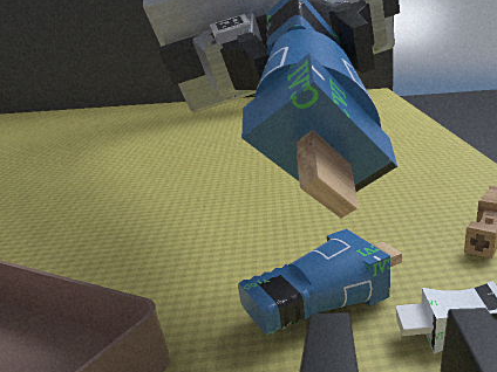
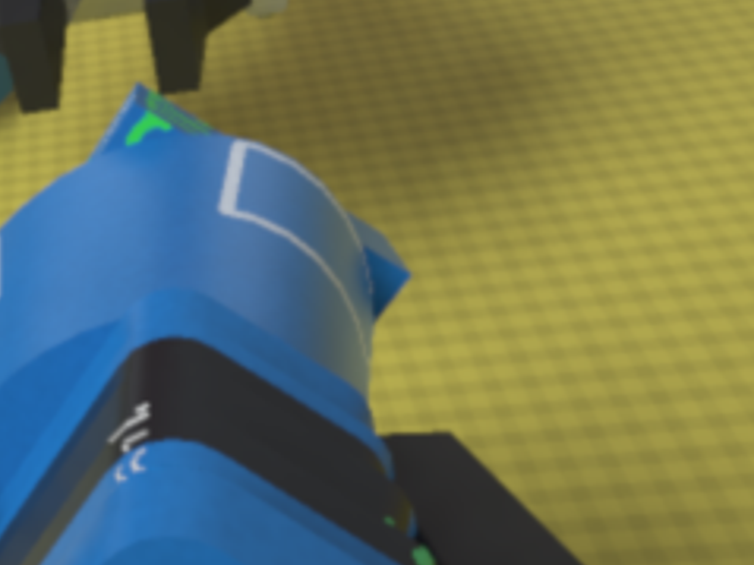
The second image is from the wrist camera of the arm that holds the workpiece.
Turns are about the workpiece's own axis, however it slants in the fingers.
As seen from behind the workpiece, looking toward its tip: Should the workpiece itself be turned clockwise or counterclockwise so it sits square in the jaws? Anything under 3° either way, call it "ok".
Counterclockwise
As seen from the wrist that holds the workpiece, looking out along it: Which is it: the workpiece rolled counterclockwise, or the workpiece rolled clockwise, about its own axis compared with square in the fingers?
Clockwise
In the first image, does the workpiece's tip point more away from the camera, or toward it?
Toward
